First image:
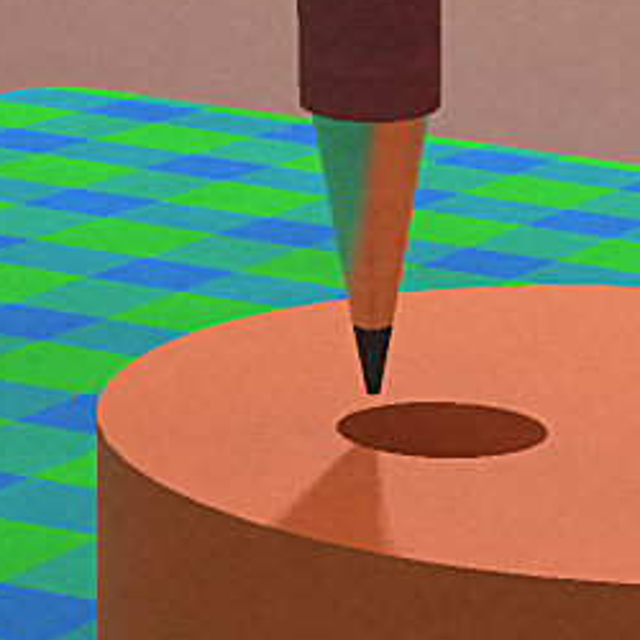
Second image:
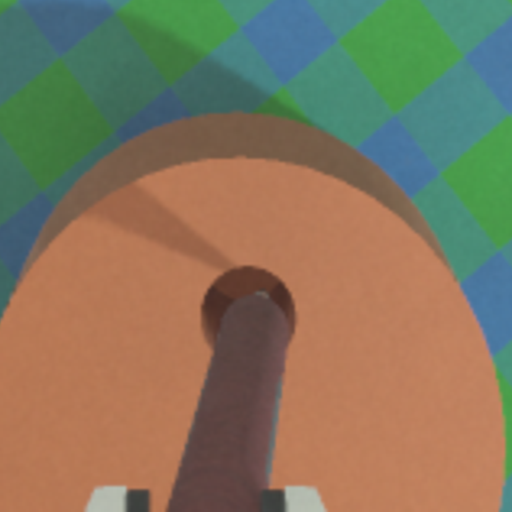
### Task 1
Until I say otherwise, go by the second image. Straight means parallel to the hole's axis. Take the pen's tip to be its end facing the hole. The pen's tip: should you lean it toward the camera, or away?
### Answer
toward
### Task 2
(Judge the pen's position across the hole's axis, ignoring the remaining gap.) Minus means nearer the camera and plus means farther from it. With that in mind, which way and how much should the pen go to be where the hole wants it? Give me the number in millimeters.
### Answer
+4.4 mm
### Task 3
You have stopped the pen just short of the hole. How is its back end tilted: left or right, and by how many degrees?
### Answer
Left, 4.6°
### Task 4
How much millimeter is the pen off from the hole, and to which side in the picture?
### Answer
2.7 mm to the right
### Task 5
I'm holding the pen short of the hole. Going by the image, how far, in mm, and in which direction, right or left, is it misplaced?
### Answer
2.7 mm, right
